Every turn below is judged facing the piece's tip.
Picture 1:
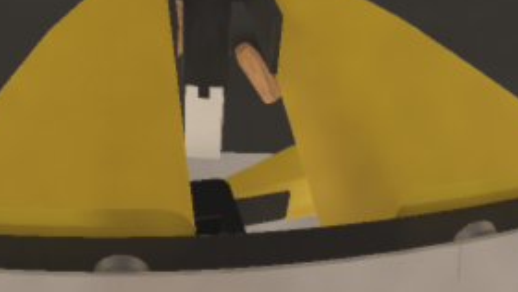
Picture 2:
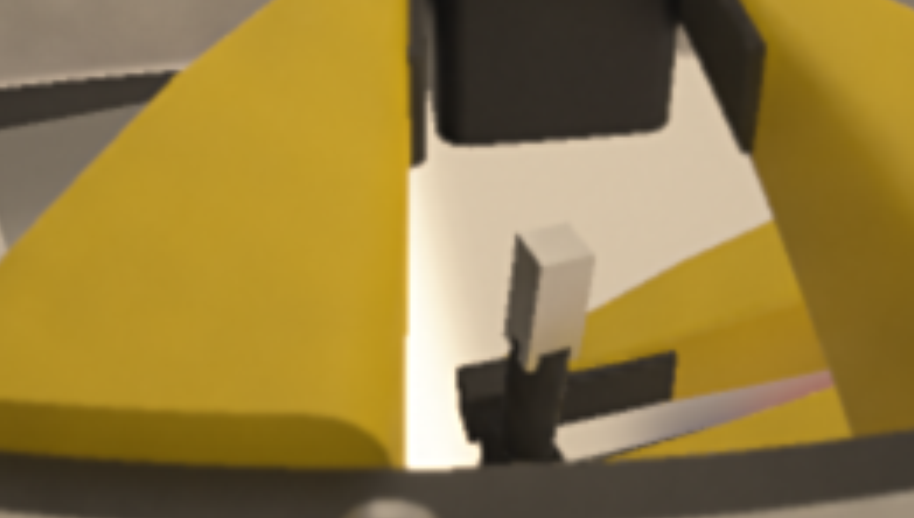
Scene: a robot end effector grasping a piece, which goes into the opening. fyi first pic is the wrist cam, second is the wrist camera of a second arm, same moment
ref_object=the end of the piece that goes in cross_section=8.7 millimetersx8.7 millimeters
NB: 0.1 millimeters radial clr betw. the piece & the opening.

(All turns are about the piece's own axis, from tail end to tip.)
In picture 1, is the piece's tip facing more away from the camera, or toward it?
Away

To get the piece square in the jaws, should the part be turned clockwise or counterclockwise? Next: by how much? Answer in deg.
10 deg clockwise
